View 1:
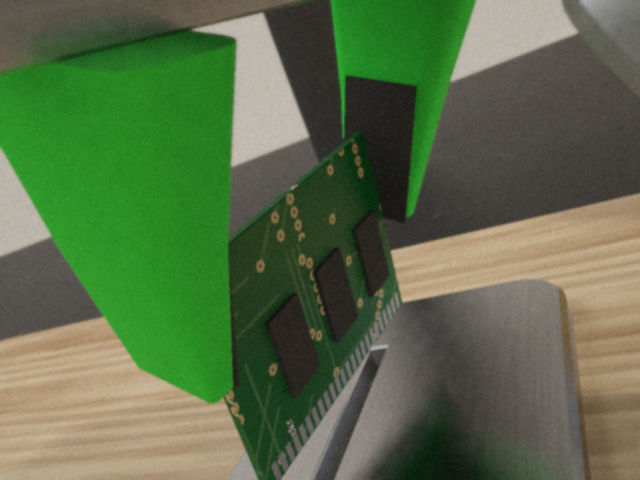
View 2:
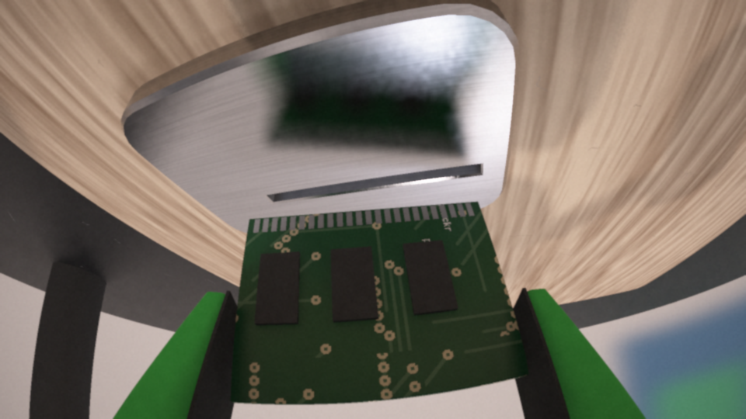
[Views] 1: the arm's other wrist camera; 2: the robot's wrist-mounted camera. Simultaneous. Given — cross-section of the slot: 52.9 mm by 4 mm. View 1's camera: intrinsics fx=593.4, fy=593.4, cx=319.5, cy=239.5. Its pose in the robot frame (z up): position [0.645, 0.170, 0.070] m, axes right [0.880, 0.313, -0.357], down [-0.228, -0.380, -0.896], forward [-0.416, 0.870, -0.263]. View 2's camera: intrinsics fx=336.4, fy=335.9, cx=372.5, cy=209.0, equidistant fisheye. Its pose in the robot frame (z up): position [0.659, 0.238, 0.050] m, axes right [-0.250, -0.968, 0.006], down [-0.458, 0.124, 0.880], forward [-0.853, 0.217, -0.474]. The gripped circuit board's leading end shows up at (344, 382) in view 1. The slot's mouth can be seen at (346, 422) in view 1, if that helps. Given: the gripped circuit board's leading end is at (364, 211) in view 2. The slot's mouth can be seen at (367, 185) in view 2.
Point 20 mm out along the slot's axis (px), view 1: (307, 332)
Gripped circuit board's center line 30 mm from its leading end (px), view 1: (301, 240)
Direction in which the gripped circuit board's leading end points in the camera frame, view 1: [0.25, 0.87, 0.43]
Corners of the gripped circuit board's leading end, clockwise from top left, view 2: (251, 218), (475, 201), (473, 205), (253, 222)
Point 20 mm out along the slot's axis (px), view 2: (367, 266)
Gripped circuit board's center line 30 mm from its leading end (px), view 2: (377, 350)
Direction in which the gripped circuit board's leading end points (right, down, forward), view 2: [-0.09, -0.77, 0.63]
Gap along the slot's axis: 8.6 mm
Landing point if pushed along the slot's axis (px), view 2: (364, 178)
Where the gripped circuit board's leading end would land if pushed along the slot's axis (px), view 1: (360, 421)

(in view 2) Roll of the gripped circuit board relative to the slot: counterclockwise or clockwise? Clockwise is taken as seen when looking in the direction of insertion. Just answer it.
Clockwise

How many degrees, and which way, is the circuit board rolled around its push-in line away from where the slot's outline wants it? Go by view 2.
14° clockwise.

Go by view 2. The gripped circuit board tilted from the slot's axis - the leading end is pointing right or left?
Left

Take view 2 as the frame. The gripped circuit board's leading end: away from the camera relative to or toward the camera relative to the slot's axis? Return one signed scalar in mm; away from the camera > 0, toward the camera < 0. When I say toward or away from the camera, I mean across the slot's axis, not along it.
-2.9

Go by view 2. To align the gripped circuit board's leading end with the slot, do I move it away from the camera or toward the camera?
Away

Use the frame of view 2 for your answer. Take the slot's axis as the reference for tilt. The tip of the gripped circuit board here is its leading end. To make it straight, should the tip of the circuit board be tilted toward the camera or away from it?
The tip should be tilted 11° toward the camera.

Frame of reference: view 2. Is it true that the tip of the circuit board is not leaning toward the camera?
Yes

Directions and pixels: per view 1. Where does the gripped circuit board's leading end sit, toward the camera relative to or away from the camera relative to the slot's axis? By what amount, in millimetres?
Toward, 1.5 mm

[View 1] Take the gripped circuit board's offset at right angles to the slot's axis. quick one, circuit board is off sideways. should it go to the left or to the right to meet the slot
to the left

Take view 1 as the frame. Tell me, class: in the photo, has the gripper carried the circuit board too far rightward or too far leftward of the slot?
It has carried it too far rightward.
